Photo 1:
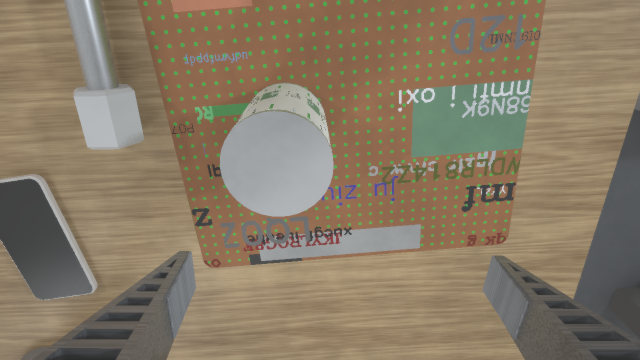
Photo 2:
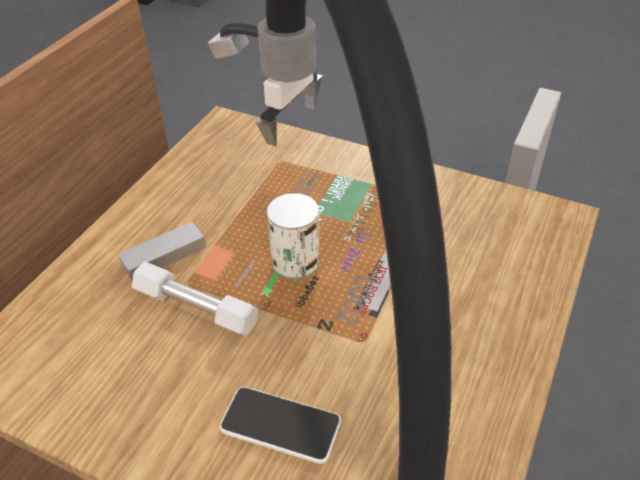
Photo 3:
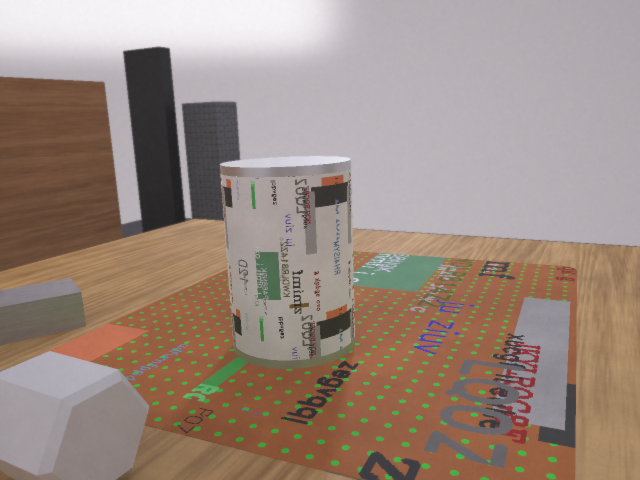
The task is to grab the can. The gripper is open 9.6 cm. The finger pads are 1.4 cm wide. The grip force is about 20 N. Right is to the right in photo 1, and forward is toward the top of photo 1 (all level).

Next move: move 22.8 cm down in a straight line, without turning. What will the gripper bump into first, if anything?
The can
